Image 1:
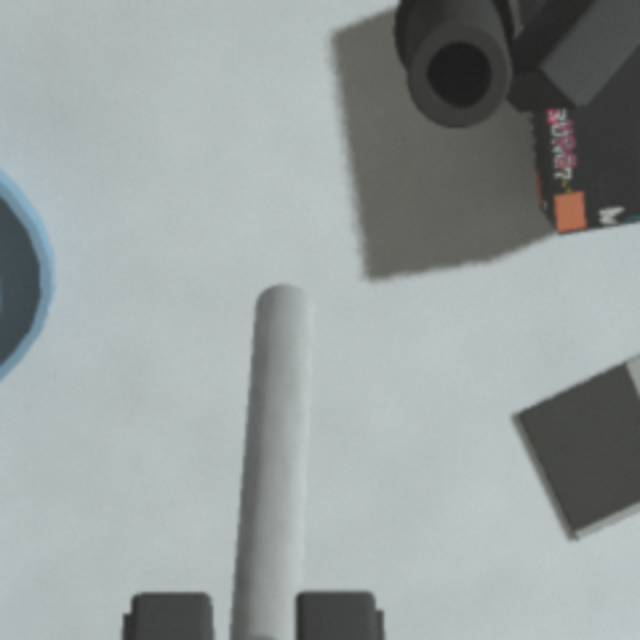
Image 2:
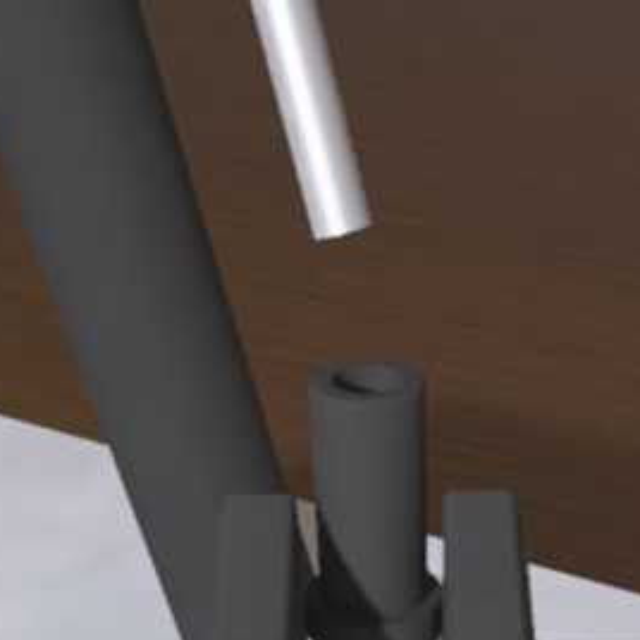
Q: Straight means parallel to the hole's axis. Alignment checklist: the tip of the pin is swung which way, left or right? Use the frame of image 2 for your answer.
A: right
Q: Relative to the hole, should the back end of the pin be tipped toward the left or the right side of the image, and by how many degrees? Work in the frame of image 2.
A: Toward the right side, 13 degrees
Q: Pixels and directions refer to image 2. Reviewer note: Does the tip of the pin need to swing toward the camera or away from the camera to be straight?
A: The tip needs to swing 14° away from the camera.
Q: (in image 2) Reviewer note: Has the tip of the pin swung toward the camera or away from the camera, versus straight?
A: The tip has swung 14° toward the camera.
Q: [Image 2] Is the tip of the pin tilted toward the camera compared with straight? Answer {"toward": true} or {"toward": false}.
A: {"toward": true}
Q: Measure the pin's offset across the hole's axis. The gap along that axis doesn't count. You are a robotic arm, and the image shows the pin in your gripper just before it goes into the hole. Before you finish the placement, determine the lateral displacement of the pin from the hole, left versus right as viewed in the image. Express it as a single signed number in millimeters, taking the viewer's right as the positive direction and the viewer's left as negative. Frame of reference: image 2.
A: -1.9 mm
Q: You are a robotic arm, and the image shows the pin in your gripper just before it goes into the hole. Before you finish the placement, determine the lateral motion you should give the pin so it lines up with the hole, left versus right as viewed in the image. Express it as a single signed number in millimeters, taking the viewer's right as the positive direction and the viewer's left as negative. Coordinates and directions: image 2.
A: +1.9 mm
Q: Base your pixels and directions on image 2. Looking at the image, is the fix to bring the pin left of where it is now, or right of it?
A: The fix is to bring it right.
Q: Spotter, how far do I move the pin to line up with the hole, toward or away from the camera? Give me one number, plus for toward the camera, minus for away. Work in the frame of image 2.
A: +30.1 mm
